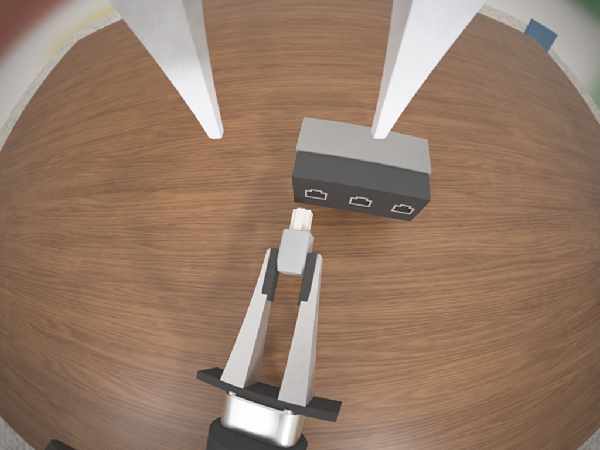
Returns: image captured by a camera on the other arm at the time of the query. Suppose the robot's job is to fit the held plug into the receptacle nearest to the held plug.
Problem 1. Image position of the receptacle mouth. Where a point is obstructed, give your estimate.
(315, 195)
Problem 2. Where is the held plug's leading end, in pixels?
(303, 211)
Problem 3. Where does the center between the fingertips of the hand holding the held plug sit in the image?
(294, 252)
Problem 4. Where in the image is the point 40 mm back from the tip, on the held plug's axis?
(291, 271)
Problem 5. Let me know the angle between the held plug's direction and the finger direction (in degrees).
2 degrees
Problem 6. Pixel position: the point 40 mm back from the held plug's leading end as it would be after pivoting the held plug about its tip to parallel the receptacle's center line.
(291, 271)
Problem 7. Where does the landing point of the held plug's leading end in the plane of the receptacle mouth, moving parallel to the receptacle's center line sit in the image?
(306, 194)
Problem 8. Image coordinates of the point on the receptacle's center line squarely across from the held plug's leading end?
(312, 212)
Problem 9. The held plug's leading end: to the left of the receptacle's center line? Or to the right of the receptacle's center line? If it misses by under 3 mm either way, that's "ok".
left
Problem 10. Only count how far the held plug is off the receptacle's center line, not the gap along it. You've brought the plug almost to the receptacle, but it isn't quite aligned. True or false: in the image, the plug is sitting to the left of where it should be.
True
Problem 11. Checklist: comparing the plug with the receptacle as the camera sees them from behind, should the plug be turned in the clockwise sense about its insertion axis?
Yes
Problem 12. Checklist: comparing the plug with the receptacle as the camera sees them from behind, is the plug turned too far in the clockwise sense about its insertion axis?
No
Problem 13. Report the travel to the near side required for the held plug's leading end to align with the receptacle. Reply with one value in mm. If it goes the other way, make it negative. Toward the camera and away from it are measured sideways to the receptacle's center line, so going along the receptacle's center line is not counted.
2
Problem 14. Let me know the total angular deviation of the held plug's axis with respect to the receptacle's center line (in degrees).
2 degrees
